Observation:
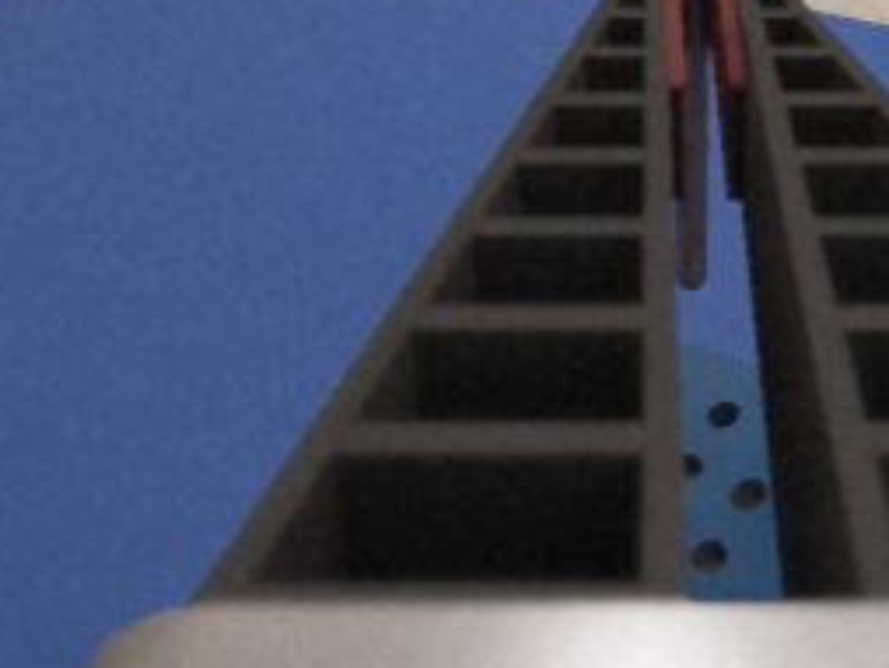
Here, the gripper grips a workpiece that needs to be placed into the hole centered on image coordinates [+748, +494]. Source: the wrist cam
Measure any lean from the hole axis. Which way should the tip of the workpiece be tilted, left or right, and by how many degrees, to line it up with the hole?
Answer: Right, 13 degrees
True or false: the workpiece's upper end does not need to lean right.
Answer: true
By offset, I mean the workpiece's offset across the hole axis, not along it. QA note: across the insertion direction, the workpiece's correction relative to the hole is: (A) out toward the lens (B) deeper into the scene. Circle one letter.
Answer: A
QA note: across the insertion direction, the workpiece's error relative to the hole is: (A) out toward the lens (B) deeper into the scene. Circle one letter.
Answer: B
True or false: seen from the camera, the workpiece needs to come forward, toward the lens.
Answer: True
